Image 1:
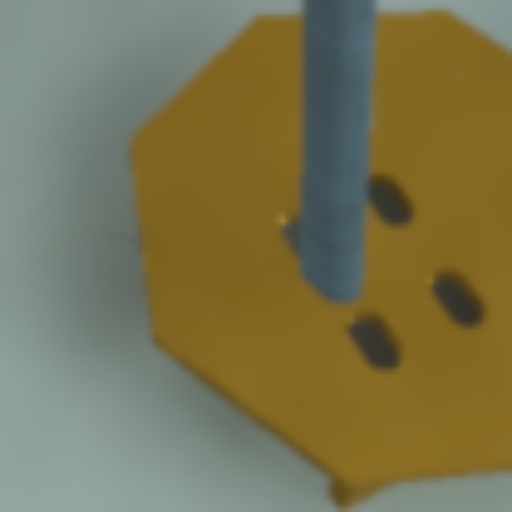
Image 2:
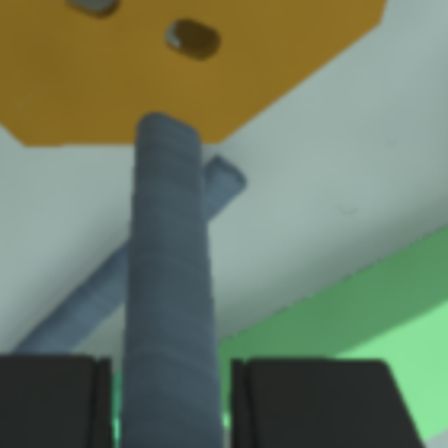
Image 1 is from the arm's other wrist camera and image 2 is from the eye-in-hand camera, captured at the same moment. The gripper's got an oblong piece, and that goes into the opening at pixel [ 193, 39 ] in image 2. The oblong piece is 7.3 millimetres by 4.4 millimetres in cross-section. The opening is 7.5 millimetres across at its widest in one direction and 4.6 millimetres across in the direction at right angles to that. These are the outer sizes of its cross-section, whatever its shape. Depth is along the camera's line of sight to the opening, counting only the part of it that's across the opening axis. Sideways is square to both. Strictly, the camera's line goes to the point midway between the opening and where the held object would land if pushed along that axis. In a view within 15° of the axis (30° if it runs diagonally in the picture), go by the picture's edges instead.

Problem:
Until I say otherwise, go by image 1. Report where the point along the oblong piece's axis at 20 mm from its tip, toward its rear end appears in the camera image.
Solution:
(335, 127)

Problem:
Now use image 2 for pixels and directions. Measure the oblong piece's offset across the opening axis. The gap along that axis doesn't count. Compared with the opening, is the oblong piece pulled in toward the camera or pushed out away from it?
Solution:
Pushed out

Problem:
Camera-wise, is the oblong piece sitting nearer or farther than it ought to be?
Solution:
farther

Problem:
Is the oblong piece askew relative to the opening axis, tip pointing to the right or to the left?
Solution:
right

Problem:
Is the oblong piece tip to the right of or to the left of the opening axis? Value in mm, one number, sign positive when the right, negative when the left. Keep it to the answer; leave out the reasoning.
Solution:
-7

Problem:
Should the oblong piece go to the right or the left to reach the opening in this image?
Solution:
The right

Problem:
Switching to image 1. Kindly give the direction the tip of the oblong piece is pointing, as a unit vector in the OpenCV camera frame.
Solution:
[0.00, 0.76, 0.65]

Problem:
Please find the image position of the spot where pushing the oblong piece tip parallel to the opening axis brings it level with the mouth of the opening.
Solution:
(309, 338)

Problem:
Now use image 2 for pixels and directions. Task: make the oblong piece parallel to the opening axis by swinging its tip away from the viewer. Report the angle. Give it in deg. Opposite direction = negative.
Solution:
-14

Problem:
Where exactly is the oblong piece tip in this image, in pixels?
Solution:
(168, 134)

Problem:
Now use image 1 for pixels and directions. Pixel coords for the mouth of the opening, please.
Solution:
(375, 340)

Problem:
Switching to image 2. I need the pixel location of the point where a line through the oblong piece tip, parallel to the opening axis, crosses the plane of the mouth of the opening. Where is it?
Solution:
(141, 72)

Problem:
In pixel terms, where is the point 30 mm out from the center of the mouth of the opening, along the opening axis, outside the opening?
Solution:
(289, 212)

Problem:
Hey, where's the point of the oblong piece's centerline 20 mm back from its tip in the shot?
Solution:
(169, 246)

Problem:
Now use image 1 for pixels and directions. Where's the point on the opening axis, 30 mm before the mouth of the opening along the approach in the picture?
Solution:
(447, 189)

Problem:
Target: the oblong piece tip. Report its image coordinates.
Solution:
(331, 283)

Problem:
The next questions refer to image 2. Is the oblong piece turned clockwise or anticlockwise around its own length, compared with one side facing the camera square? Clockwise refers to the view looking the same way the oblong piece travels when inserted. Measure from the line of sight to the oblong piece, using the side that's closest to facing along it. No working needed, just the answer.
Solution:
clockwise

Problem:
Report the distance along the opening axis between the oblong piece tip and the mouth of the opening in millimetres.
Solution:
12 mm

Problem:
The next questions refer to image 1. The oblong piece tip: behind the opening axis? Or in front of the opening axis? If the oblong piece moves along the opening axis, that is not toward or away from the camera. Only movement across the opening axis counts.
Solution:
in front
